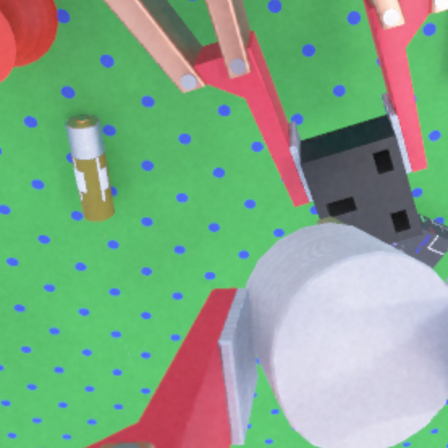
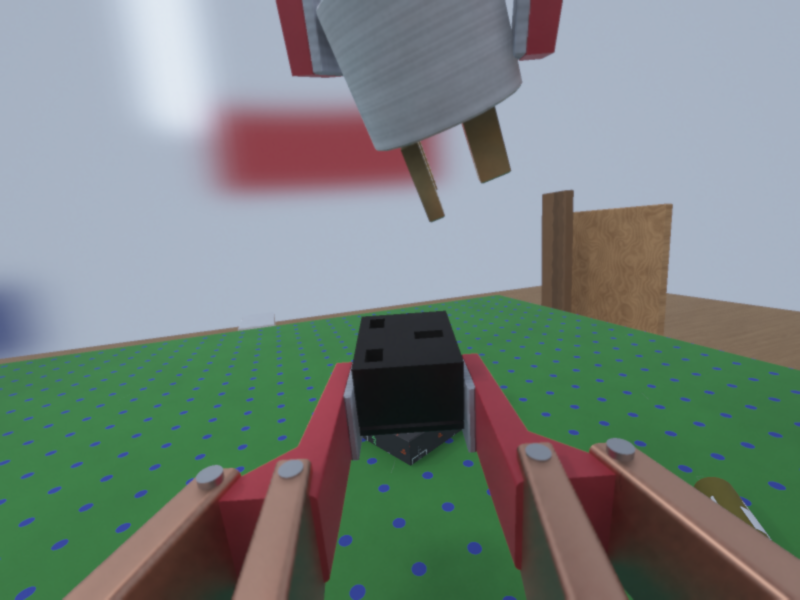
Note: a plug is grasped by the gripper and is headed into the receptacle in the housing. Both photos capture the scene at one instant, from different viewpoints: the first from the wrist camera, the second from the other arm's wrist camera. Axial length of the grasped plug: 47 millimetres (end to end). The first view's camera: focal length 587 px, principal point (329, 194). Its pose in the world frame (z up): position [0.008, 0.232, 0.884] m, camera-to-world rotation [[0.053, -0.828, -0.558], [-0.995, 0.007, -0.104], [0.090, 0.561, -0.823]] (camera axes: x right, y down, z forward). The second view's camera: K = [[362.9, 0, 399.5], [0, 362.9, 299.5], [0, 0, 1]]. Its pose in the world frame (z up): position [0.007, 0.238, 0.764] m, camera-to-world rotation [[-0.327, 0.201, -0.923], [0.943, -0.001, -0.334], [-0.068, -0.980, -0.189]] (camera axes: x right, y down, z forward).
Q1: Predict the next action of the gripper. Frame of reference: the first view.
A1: Swing the plug's back end 17 deg left and 15 deg away from the camera, pivoting on its leading end. Turn it 4 deg counterclockwise, as seen from its back end. Shift the plug 19.6 mm right. Then slide it straight in.
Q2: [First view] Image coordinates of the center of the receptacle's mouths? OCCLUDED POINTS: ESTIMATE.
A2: (363, 200)
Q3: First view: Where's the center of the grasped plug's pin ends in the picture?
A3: (302, 282)
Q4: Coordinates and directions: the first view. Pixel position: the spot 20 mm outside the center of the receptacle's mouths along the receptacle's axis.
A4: (370, 229)
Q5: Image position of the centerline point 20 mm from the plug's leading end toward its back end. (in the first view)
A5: (326, 307)
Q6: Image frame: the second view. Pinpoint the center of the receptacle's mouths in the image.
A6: (405, 335)
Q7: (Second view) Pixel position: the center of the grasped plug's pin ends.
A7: (467, 188)
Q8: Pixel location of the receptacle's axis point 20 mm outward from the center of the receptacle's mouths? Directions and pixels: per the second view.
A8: (401, 276)
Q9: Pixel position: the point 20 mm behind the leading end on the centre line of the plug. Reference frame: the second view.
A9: (442, 110)
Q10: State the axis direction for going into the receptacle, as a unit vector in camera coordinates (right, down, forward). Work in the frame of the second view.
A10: [0.07, 0.93, 0.36]
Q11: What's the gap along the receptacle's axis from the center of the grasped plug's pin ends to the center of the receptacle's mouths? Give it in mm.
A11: 44.3 mm
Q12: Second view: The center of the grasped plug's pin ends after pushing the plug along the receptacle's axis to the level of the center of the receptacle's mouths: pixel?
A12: (467, 337)
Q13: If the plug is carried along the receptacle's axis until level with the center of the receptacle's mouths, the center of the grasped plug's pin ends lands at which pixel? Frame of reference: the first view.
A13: (303, 207)
